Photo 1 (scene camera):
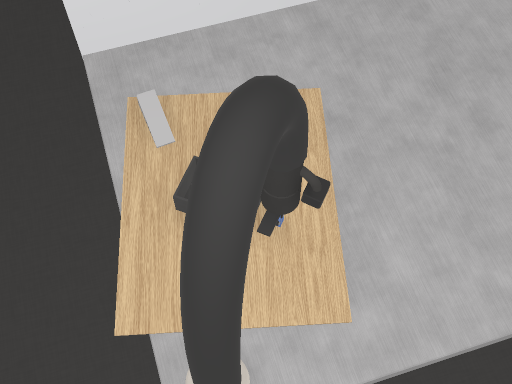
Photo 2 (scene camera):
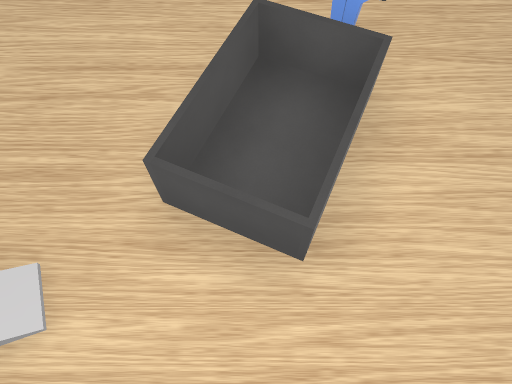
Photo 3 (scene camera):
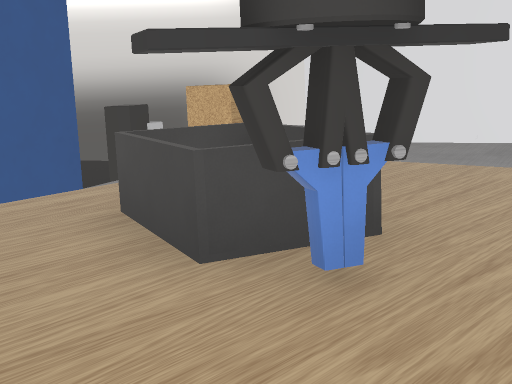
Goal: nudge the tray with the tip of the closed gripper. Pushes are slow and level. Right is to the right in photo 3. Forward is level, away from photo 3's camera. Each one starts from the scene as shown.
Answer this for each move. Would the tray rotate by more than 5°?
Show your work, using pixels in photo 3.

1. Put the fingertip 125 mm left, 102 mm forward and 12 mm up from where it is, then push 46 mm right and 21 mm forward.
Center of mass: (234, 189)
Path: (59, 195) to (158, 184)
Looking along the push, its line passes 41 mm left of the center of mass.
Pushing on the left turns it clockwise.
Answer: Yes.

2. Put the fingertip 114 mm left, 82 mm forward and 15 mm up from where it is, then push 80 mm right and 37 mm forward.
Center of mass: (234, 189)
Path: (68, 194) to (243, 175)
Looking along the push, its line passes 18 mm left of the center of mass.
Pushing on the left turns it clockwise.
Answer: Yes.

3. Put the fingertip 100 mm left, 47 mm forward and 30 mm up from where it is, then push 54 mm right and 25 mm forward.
Center of mass: (234, 189)
Path: (76, 171) to (211, 158)
Looking along the push, its line passes 19 mm right of the center of mass.
Pushing on the right turns it counterclockwise.
Answer: Yes.
